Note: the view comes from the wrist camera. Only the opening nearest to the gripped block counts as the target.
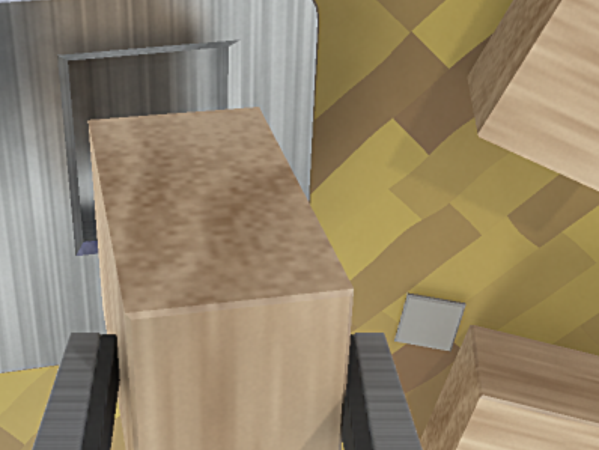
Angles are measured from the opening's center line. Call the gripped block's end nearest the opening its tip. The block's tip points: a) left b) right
b
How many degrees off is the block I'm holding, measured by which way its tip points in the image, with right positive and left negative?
2°
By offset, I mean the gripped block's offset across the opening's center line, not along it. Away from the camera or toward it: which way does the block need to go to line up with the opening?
toward
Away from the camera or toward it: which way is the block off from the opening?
away
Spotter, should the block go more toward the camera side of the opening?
Yes
